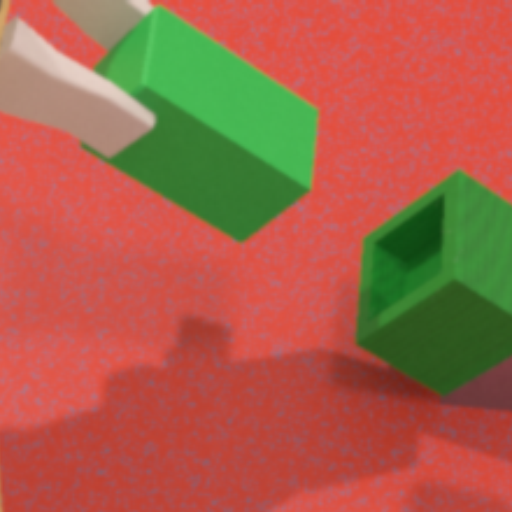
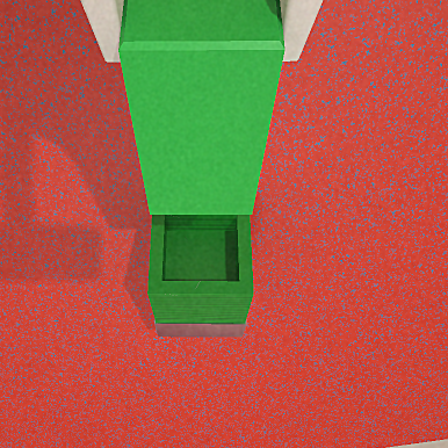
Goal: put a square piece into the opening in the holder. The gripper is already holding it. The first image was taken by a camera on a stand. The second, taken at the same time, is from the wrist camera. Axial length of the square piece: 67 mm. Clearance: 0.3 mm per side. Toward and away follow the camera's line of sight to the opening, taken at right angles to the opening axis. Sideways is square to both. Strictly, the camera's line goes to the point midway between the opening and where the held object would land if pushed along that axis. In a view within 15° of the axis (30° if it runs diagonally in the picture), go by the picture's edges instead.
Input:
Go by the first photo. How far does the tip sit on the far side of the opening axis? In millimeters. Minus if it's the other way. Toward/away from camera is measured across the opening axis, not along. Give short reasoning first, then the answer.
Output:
The first photo: tip at [282, 178], opening at [406, 257]
The second photo: tip at [201, 174], opening at [200, 246]
Let g be the gap along the axis, d the offset away from the first photo's camera, and s the offset downward in the first photo
s ≈ 0.0 mm
In the first photo it looks 47.6 mm out along the axis: 0.87 g + 0.5 d = 47.6
In the second photo it looks 0.0 mm across the axis (right is positive): 0.76 d - 0.65 s = 0.0
Solving: g = 54.7 mm, d = 0.0 mm
So: 0.0
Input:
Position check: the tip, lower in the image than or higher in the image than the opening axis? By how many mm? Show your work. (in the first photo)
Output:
Tip at [282, 178], opening at [406, 257]
Gap along the axis ≈ 54.8 mm
Pushed straight in, it lands at [406, 257]
Its miss has a component of 0.0 px down in the image
Scale that way ≈ 3.03 px/mm
Offset = 0.0 / 3.03 = 0.0 mm
So: 0.0 mm
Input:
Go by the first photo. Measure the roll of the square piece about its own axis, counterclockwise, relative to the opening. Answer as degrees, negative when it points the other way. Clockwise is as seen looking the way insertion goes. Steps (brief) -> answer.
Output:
Across its tip, its midline runs from [250, 203] to [314, 152]
Matched to the opening, that would run from [250, 203] to [314, 152]
So it's rolled about 0°
So: 0
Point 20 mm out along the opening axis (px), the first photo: [362, 229]
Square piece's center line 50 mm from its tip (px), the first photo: [159, 101]
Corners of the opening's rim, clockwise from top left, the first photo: [373, 242], [445, 191], [441, 272], [368, 321]
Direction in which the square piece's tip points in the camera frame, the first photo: [0.80, 0.39, 0.45]
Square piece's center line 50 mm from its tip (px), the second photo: [201, 54]
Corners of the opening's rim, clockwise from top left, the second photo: [164, 214], [237, 214], [239, 281], [161, 280]
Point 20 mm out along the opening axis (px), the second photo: [200, 224]
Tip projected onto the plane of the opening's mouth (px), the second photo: [200, 246]
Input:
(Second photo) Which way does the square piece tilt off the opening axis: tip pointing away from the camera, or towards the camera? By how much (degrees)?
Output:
0°
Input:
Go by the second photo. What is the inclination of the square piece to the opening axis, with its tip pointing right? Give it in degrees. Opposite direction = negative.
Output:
0
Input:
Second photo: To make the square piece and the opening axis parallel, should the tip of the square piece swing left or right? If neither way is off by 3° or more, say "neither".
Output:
neither
